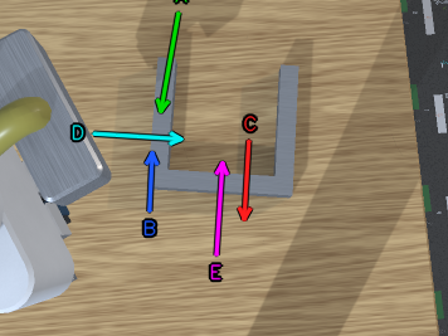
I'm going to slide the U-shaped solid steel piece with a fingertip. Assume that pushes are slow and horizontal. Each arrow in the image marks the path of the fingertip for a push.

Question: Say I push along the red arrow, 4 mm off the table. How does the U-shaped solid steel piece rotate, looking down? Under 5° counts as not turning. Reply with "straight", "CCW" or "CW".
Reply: CW
